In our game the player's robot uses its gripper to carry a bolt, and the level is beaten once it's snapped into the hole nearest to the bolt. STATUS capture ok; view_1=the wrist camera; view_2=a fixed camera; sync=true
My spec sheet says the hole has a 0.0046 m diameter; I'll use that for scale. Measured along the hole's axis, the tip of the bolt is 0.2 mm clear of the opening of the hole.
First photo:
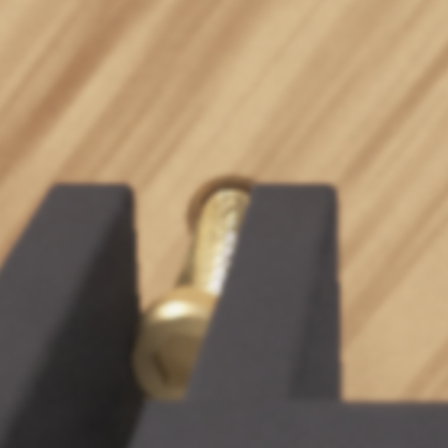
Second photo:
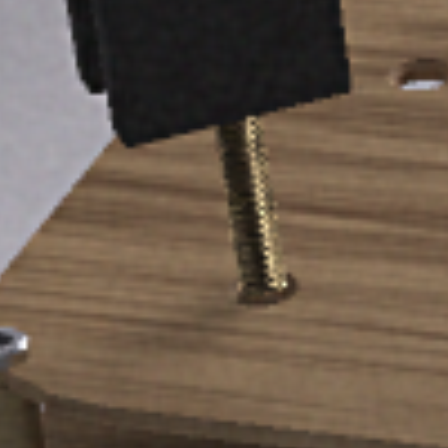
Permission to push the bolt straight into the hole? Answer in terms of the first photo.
Yes. It's lined up and straight, so guide it straight in.
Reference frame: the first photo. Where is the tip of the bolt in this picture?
[233, 220]
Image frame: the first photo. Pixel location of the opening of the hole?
[232, 219]
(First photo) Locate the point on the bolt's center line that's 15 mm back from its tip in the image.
[207, 297]
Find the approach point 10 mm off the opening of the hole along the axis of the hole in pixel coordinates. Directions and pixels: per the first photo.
[222, 265]
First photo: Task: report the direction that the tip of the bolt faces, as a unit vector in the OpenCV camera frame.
[0.00, -0.33, 0.94]
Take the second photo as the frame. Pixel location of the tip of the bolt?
[263, 286]
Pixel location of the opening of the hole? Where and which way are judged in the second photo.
[263, 288]
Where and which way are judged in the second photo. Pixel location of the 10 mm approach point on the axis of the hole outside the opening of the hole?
[250, 182]
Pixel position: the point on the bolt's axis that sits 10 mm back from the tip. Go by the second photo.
[246, 179]
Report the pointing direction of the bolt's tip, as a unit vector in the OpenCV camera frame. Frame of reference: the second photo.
[0.13, 0.87, 0.47]
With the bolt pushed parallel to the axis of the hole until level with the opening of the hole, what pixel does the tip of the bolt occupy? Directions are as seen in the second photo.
[263, 288]
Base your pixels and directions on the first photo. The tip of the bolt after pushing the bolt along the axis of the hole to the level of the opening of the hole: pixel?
[233, 219]
